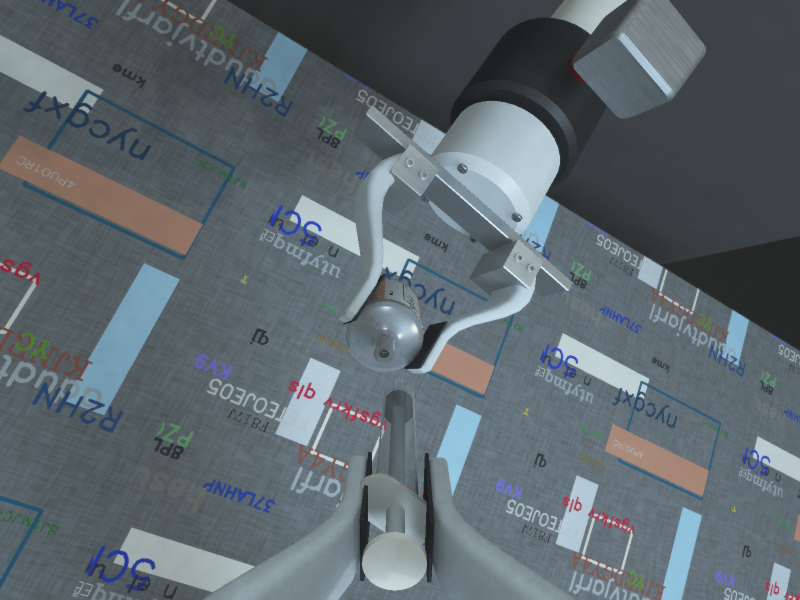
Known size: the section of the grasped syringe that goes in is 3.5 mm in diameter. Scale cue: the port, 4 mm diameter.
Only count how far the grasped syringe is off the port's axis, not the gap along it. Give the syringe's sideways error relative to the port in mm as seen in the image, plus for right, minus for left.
+6.1 mm

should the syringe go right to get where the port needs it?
no

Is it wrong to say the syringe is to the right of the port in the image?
No

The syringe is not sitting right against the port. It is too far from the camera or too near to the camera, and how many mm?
Too far from the camera, by 5.5 mm.

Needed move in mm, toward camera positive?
5.5 mm

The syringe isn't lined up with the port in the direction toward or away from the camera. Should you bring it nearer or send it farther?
Nearer

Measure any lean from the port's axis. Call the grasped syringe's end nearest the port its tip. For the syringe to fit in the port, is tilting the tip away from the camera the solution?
No

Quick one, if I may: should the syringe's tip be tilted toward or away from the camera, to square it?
Toward

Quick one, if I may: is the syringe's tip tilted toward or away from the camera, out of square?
Away
